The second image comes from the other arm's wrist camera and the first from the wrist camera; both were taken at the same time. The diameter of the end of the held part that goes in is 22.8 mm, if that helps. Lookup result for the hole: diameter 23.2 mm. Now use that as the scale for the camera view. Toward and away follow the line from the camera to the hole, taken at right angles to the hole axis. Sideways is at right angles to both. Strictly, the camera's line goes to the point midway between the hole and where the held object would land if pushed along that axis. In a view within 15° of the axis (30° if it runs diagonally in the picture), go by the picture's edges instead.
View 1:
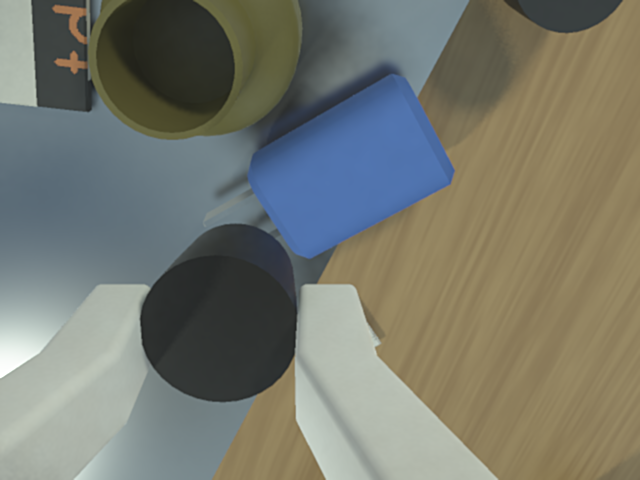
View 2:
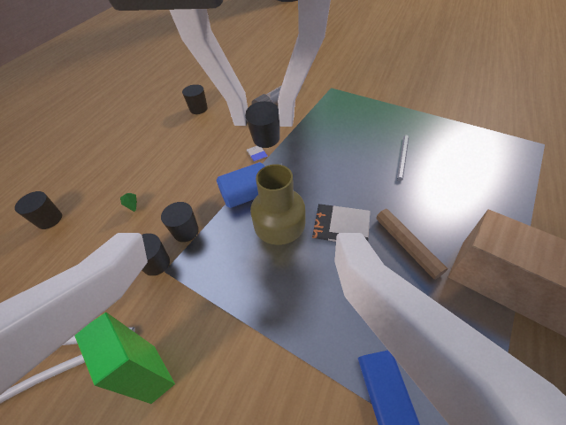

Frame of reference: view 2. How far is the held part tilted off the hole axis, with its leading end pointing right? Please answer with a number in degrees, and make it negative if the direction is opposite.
2

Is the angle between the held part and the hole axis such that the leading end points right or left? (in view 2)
Right

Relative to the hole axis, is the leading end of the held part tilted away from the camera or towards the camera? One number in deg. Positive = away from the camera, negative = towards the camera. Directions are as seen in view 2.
7

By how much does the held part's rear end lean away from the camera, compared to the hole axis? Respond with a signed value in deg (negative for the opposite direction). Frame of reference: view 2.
-7

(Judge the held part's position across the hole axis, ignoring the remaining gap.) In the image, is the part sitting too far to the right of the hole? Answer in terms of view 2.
No

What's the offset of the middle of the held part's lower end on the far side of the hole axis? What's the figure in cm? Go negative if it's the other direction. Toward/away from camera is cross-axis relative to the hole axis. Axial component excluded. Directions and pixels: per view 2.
3.96

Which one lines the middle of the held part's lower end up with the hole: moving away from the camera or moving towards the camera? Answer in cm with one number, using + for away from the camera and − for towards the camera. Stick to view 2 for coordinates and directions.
-3.96
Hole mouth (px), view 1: (165, 65)
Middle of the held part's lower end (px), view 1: (237, 277)
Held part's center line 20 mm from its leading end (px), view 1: (222, 320)
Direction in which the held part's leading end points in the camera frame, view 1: [0.00, -0.28, 0.96]
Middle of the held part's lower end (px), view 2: (266, 137)
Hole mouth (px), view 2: (274, 177)
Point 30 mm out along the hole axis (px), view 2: (270, 143)
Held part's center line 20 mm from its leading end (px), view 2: (263, 117)
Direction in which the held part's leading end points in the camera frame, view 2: [0.07, 0.51, 0.86]
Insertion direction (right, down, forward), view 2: [0.06, 0.61, 0.79]
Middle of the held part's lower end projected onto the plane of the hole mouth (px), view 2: (266, 140)
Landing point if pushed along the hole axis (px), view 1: (239, 270)
